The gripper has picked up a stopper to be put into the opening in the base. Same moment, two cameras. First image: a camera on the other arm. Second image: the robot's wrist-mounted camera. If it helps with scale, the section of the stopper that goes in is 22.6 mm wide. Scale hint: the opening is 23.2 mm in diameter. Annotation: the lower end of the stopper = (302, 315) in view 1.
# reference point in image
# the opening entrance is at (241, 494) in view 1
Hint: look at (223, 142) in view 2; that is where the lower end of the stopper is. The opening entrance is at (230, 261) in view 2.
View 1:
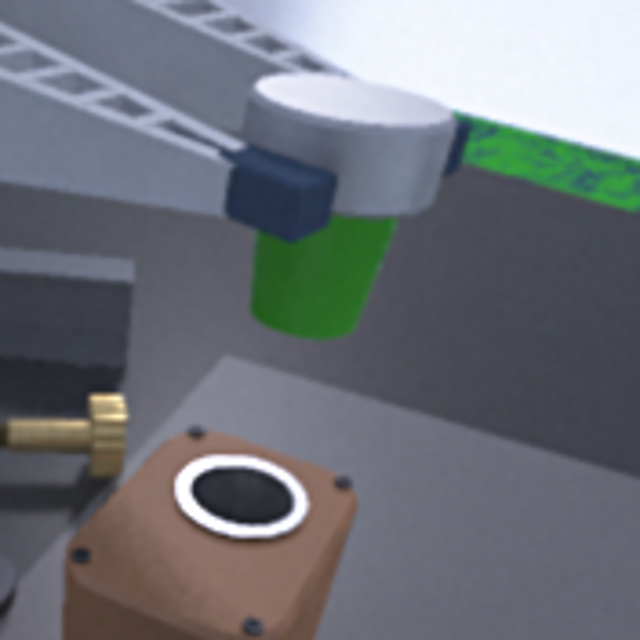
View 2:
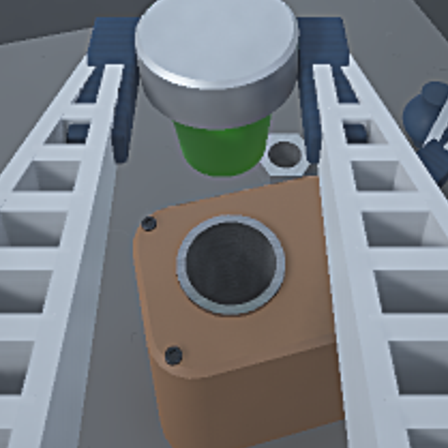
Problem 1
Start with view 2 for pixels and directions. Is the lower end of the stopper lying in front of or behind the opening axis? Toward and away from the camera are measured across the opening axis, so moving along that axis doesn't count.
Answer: Behind
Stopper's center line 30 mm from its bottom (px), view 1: (346, 126)
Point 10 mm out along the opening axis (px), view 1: (250, 454)
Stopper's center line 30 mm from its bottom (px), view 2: (217, 41)
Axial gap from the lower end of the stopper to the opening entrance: 40.5 mm
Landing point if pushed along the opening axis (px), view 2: (226, 247)
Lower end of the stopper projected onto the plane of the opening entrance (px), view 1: (259, 500)
